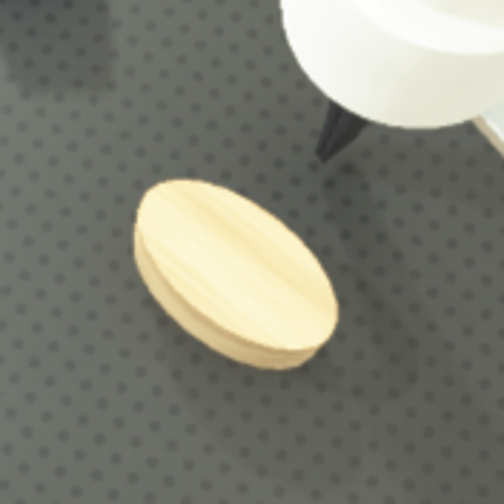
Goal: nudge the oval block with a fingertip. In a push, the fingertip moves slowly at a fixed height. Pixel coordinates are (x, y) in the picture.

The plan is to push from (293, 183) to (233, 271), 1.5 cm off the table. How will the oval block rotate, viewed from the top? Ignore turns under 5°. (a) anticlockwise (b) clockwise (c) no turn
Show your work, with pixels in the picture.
In the picture, it goes mostly down.
The center of mass is at (230, 276).
The push's line passes through the center of mass.
Pushing down, through the center of mass, slides it with almost no turn.
Answer: c
